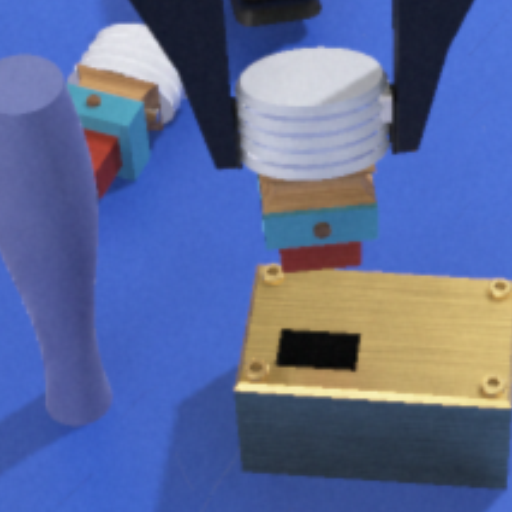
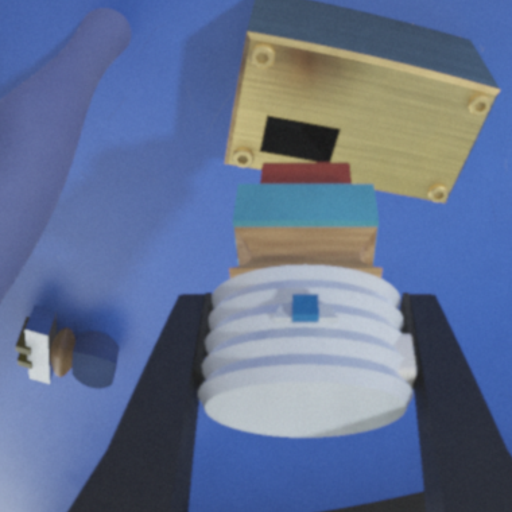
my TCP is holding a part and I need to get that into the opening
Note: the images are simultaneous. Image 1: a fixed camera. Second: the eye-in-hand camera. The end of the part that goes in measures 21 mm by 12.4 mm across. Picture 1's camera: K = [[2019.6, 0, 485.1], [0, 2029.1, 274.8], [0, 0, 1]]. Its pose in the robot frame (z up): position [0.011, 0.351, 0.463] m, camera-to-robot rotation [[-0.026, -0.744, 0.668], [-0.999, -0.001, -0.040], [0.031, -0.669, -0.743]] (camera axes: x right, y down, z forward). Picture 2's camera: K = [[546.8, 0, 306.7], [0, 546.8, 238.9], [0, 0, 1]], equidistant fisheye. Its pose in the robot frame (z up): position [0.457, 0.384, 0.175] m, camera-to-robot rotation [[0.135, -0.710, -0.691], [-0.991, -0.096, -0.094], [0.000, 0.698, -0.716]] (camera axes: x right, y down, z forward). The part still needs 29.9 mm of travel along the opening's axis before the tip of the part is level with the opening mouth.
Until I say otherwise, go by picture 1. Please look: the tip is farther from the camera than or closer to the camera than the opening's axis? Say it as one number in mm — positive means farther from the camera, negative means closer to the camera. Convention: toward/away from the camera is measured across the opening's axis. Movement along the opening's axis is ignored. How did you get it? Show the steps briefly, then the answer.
Picture 1: tip at x=319, y=253, opening at x=318, y=349
Picture 2: tip at x=306, y=181, opening at x=299, y=140
Let g be the gap along the axis, d the offset away from picture 1's camera, and s the offset to the right in picture 1
s ≈ 1.5 mm
In picture 1 it looks 25.3 mm out along the axis: 0.64 g + 0.77 d = 25.3
In picture 2 it looks 10.1 mm out along the axis: 0.56 g - 0.83 d + 0.04 s = 10.1
Solving: g = 29.9 mm, d = 8.0 mm
Answer: 8.0

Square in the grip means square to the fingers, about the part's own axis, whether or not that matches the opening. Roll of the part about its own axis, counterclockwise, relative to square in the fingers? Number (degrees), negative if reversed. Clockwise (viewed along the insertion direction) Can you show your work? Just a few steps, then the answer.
Across its tip, its midline runs from x=281, y=257 to x=356, y=249
Square in the fingers, that would run from x=281, y=257 to x=356, y=249
So it's rolled about 0°
Answer: 0

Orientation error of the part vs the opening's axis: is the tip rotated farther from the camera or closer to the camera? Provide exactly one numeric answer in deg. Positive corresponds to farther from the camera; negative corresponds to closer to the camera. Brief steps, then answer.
Tip at x=319, y=253
50 mm back along its center line: x=313, y=115
If it were straight, that would be at x=313, y=115
The difference has a component of 0.0 px closer to the camera
At about 2.82 px/mm, that's 0.0 / 2.82 = 0.0 mm
Its tail end leans asin(0.0 / 50) = 0° that way
Answer: 0

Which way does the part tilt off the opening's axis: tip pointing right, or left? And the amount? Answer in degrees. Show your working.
Tip at x=319, y=253
50 mm back along its center line: x=313, y=115
If it were straight, that would be at x=313, y=115
The difference has a component of 0.0 px right
At about 4.07 px/mm, that's 0.0 / 4.07 = 0.0 mm
Its tail end leans asin(0.0 / 50) = 0° that way
Answer: 0°

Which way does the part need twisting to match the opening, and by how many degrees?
Clockwise, 13°

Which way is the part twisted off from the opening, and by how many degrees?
Counterclockwise, 13°

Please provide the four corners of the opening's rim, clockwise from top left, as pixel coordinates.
x=281, y=328, x=361, y=333, x=356, y=371, x=274, y=366

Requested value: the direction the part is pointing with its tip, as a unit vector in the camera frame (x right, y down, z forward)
[-0.03, 0.67, 0.74]

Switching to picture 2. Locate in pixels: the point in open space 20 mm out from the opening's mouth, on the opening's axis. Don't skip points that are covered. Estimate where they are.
x=298, y=181

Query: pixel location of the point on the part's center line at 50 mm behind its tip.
x=305, y=350

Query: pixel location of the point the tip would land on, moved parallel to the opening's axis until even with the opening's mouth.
x=306, y=118

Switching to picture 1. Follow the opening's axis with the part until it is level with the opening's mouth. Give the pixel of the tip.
x=322, y=327

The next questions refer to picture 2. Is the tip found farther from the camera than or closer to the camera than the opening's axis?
Closer

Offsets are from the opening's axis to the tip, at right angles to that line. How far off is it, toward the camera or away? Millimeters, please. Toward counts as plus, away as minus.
+7.9 mm
